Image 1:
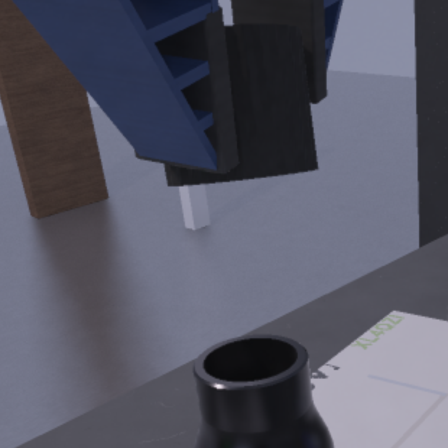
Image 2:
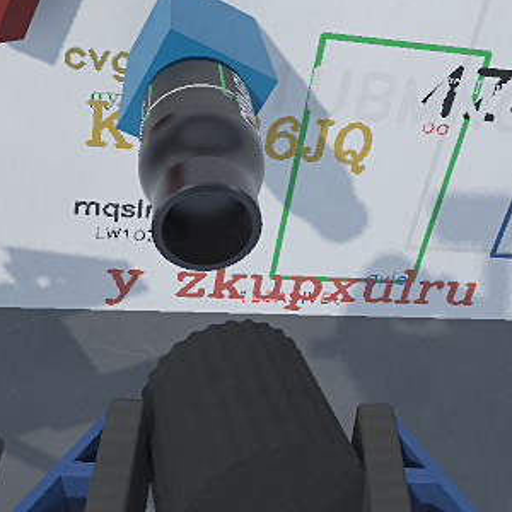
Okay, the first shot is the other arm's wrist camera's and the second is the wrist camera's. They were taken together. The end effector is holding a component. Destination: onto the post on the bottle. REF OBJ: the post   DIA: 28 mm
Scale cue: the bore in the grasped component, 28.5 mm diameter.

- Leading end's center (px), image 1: x=244, y=177
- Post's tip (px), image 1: x=250, y=358
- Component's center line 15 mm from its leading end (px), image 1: x=233, y=105
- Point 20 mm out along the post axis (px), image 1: x=240, y=282
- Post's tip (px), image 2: x=207, y=229
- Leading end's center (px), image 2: x=225, y=392
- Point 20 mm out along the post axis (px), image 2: x=212, y=285
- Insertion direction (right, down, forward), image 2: [-0.13, -0.44, 0.89]
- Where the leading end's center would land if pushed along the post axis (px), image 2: x=211, y=242
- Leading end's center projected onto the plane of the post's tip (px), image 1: x=267, y=359
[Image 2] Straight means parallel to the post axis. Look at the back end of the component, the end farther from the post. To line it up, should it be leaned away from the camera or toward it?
Away
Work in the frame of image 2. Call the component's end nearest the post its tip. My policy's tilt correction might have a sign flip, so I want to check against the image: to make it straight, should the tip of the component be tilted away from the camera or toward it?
The tip should be tilted toward the camera.
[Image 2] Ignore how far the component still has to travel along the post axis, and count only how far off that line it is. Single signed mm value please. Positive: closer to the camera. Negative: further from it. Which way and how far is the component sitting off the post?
-4.1
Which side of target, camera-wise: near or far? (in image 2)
Far.
